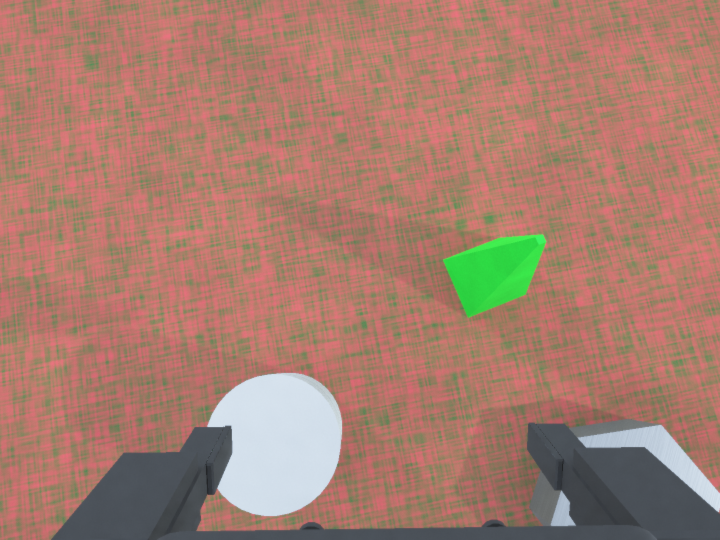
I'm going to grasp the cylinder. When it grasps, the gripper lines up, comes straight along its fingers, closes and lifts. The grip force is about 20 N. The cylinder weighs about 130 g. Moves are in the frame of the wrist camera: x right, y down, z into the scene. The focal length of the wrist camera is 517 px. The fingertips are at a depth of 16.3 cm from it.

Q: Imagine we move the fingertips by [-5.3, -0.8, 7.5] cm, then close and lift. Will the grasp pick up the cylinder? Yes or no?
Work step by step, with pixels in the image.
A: Open fingertips: [157, 366] and [360, 365]
Their height above the table: 4.2 cm
Way in: clear.
The fingers overlap it by 1.8 cm from their tips.
They meet a corner or a slope.
That's too steep for friction to hold.
Answer: No

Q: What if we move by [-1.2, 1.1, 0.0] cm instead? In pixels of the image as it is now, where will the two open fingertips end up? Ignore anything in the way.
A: [194, 473] and [489, 469]

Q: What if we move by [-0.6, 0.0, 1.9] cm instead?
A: [229, 421] and [493, 418]

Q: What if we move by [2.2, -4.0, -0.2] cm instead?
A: [301, 311] and [598, 310]
